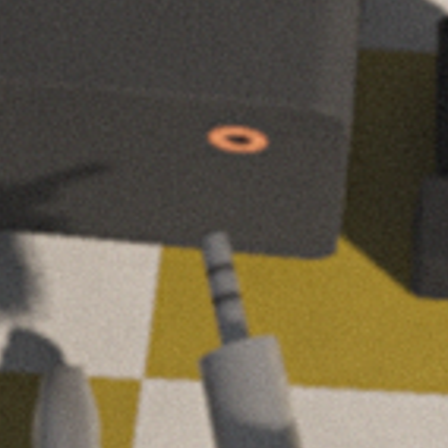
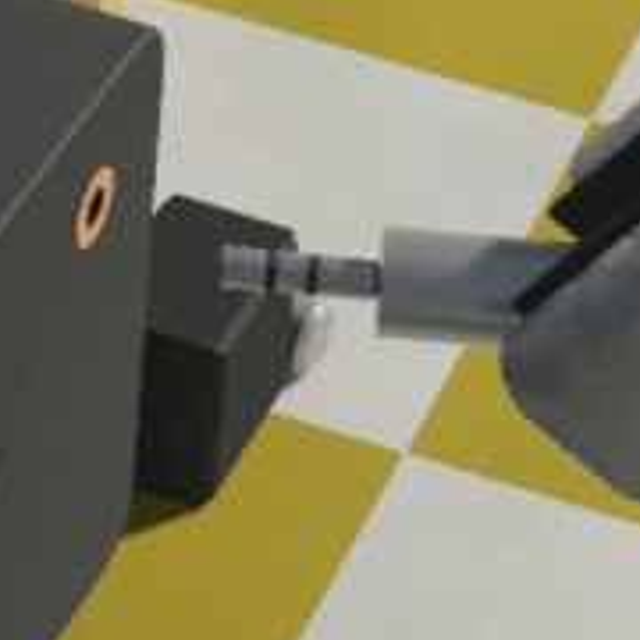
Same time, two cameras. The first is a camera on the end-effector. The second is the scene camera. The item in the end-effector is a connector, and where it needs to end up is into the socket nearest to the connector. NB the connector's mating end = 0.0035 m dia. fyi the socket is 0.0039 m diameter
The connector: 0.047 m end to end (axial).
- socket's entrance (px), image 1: (237, 139)
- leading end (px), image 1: (212, 233)
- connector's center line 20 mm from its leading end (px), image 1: (249, 405)
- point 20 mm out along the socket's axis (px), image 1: (215, 300)
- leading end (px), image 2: (216, 265)
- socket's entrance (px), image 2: (94, 207)
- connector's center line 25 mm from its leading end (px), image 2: (509, 292)
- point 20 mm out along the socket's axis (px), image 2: (308, 277)
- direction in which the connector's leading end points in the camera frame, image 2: [-0.99, -0.09, 0.05]
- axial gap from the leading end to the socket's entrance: 12 mm
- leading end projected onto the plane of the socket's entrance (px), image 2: (86, 223)
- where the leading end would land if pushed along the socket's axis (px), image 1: (225, 140)

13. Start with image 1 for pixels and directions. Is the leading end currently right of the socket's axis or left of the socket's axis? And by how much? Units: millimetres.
left, 2 mm

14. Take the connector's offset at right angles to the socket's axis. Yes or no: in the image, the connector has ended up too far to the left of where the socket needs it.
Yes

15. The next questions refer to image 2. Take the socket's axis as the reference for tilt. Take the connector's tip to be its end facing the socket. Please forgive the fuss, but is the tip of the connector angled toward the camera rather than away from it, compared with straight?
Yes
